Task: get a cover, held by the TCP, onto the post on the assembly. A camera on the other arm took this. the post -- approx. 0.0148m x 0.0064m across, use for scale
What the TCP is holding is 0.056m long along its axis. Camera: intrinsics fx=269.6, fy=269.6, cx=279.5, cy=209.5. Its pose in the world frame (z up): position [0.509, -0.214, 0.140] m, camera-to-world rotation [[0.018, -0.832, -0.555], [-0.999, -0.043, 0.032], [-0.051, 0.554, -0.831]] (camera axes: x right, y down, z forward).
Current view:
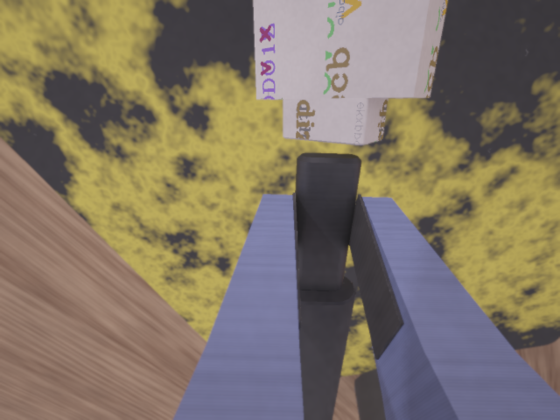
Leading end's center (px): [331, 139]
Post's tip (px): [329, 155]
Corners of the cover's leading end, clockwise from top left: [281, 138], [308, 134], [383, 139], [362, 145]
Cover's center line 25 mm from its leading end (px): [339, 8]
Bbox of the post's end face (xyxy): [301, 152, 358, 158]
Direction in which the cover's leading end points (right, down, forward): [0.00, 0.93, 0.37]
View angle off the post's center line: 77°
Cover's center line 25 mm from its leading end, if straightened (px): [345, 5]
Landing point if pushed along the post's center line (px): [329, 153]
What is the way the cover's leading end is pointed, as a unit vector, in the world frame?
[-0.98, -0.03, 0.21]
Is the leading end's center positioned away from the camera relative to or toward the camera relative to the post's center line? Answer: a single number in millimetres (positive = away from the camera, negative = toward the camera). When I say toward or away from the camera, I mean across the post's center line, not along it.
2.3
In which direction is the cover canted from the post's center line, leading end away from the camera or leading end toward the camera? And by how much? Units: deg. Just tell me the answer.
Toward, 3°
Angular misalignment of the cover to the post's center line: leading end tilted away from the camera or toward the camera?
Toward
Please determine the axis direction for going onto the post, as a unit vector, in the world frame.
[-0.99, 0.00, 0.15]
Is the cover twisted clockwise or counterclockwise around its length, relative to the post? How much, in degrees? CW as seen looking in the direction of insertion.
Clockwise, 39°
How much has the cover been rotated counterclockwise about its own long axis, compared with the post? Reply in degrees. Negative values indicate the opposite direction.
-39
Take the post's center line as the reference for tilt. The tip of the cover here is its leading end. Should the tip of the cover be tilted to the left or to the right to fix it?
The tip should be tilted to the left.
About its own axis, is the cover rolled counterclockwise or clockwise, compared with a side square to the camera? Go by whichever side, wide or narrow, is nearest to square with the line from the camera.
Clockwise
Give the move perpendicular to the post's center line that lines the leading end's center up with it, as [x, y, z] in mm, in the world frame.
[0.3, 0.3, 2.3]
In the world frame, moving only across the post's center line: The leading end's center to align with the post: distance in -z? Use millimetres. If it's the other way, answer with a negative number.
-2.3
